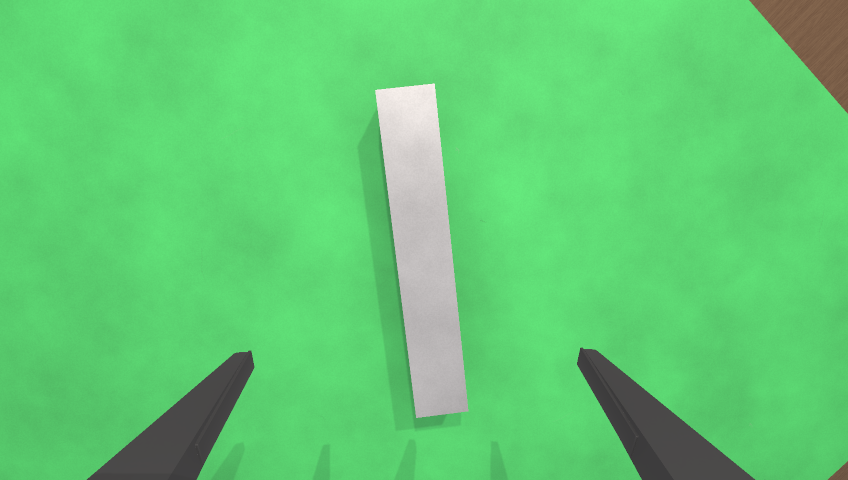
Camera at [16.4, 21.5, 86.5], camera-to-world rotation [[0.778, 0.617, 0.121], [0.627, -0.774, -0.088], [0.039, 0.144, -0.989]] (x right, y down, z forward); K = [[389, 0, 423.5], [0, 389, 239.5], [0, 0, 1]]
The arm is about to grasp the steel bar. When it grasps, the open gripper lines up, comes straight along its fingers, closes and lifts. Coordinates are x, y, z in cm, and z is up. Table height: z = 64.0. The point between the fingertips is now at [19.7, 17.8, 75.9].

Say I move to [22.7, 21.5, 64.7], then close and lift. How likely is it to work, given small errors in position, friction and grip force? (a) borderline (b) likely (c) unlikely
c

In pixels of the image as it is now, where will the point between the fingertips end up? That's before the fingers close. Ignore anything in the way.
[494, 253]
